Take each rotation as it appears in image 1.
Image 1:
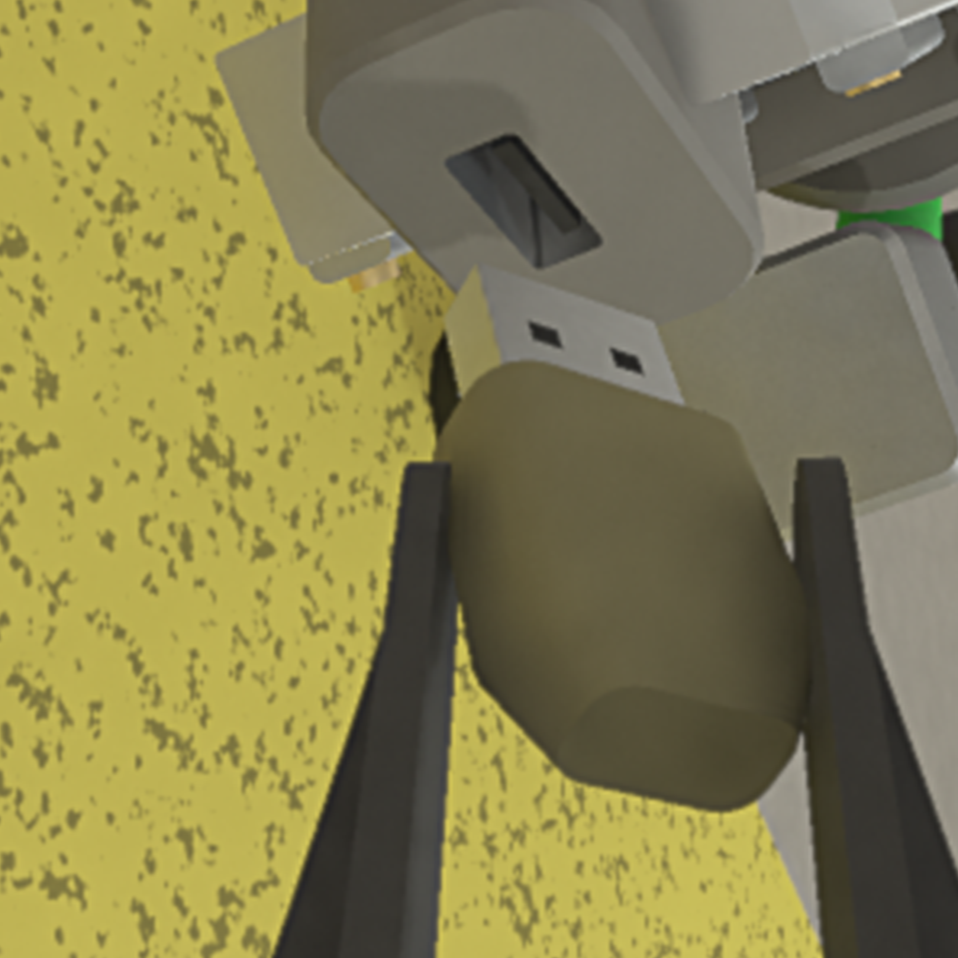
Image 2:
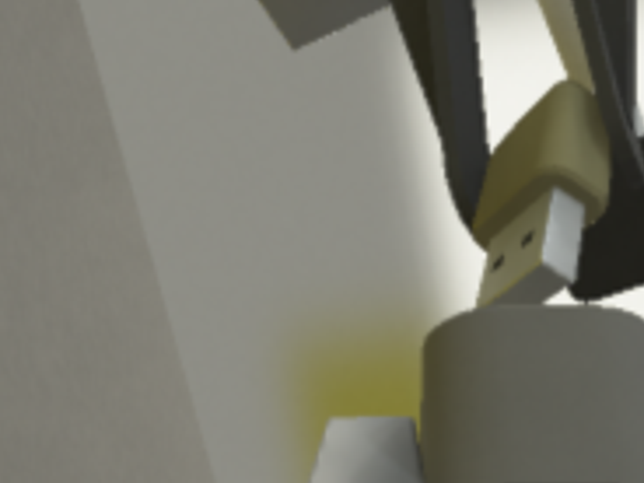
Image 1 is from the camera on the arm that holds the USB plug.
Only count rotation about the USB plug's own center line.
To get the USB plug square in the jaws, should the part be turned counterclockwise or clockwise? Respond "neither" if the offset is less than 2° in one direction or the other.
counterclockwise
